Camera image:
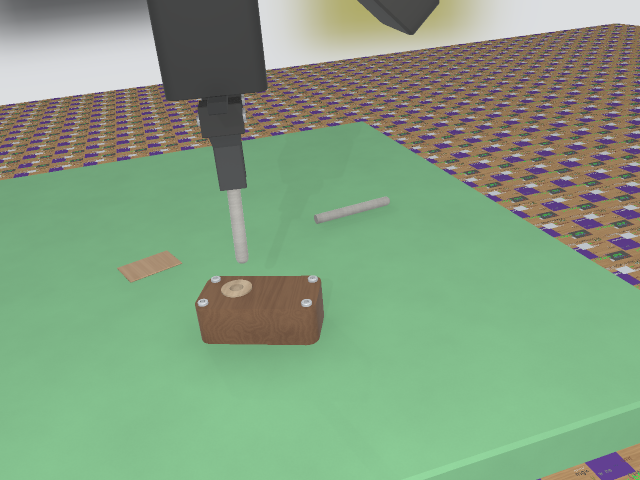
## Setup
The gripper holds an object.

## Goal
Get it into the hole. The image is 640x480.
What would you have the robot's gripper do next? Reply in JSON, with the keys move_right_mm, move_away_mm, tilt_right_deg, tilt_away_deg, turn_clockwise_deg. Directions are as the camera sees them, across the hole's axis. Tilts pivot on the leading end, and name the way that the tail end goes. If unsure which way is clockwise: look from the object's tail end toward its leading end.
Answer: {"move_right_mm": -6.3, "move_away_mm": -11.8, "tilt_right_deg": -1, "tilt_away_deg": -12, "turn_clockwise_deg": 0}
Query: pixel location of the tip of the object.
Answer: (243, 263)
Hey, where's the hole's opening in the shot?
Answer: (236, 287)
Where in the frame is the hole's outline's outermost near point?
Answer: (237, 290)
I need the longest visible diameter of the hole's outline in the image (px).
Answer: 14 px
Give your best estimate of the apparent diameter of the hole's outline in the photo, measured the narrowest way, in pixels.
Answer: 7 px
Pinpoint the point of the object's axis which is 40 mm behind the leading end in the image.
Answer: (235, 201)
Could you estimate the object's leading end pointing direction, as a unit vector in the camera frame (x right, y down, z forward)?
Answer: [0.09, 0.96, 0.25]
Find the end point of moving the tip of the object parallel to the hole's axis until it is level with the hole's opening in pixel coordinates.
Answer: (245, 276)
